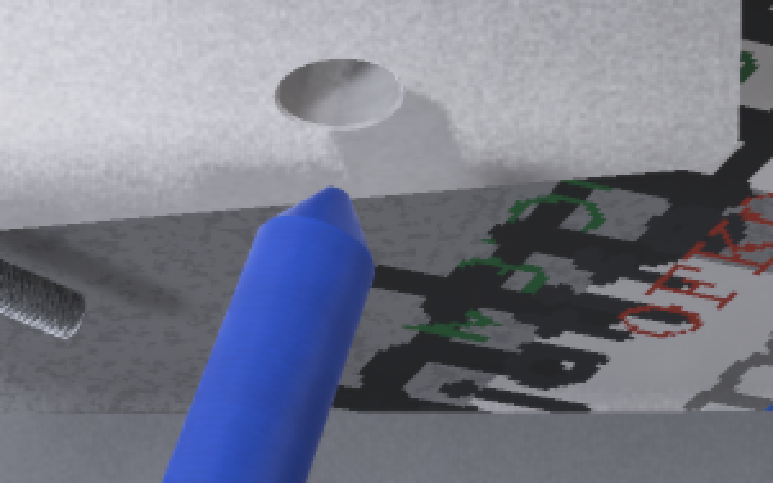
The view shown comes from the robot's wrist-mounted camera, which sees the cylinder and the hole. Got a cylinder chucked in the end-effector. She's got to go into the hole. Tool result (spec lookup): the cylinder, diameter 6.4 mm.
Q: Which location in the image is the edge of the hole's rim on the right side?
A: (399, 93)
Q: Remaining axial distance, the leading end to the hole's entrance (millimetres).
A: 7 mm
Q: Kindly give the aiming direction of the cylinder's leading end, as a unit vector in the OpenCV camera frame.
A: [0.33, -0.64, 0.69]
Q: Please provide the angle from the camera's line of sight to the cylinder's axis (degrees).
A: 56°
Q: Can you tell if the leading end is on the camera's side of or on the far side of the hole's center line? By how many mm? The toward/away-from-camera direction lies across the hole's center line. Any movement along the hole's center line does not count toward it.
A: Camera's side, 1 mm
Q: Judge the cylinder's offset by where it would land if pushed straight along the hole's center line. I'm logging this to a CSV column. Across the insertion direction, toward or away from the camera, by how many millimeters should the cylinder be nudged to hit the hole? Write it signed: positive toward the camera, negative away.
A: -1
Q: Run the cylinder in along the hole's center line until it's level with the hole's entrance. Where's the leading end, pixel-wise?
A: (331, 86)
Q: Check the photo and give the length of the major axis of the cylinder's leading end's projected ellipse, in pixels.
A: 30 px
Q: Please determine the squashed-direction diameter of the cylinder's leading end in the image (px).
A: 17 px
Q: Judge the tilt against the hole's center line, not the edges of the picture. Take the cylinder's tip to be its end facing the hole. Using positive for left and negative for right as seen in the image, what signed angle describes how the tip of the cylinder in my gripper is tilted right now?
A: -19°
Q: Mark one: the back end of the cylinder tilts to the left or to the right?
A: left
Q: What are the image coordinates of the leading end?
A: (336, 196)
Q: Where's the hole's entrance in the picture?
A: (339, 95)
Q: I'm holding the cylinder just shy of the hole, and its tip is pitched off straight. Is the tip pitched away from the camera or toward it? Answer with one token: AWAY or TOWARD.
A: AWAY
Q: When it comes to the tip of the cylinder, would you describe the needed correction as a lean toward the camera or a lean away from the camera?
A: Toward
